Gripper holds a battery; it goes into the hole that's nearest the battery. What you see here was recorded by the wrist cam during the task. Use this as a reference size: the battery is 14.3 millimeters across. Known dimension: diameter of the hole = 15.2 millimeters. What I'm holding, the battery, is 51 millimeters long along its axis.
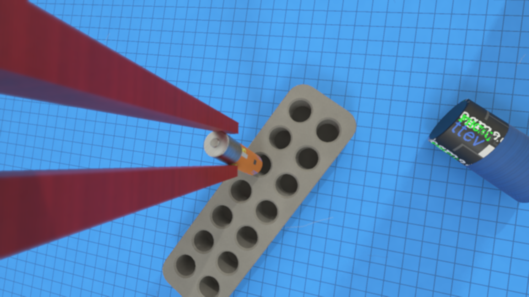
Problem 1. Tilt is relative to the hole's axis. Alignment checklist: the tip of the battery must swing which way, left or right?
left
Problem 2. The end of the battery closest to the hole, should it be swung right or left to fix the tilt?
It should be swung left.
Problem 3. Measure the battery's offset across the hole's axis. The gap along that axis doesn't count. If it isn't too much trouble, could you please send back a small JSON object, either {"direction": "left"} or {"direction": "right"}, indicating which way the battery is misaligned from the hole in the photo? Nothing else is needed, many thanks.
{"direction": "left"}
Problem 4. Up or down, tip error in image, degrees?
Down 13°
